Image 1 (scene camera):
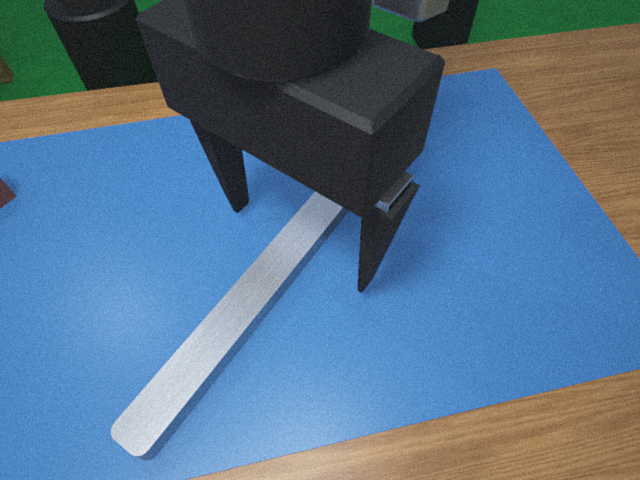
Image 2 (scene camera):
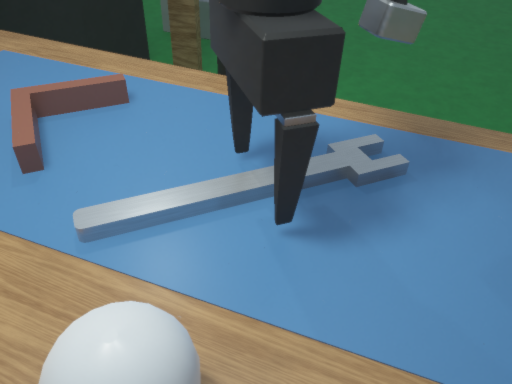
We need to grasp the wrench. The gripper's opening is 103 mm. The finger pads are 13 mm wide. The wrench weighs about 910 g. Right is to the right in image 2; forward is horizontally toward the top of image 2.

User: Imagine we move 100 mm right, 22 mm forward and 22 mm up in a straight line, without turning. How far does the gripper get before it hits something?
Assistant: All the way
